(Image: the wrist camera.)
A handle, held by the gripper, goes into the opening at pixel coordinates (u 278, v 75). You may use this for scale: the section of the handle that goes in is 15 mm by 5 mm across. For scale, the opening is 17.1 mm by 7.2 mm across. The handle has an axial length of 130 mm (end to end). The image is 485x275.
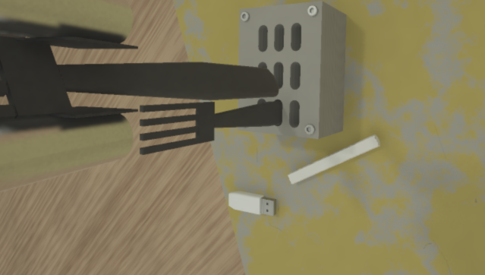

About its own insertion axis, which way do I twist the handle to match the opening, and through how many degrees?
Clockwise, through 31 degrees.
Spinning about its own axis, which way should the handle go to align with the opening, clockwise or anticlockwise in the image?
It should go clockwise.
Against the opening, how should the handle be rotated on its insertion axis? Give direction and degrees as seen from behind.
Clockwise 31°
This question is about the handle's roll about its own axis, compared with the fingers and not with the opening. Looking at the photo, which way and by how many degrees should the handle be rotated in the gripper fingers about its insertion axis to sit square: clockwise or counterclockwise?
clockwise, 31°
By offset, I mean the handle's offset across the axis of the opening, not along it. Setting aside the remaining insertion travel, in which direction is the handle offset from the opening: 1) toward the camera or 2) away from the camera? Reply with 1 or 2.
1
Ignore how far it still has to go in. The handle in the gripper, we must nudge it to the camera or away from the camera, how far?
Away from the camera, 24.4 mm.
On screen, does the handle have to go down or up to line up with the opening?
Up
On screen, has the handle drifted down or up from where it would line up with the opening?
Down
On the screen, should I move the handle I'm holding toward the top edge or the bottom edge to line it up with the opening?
top
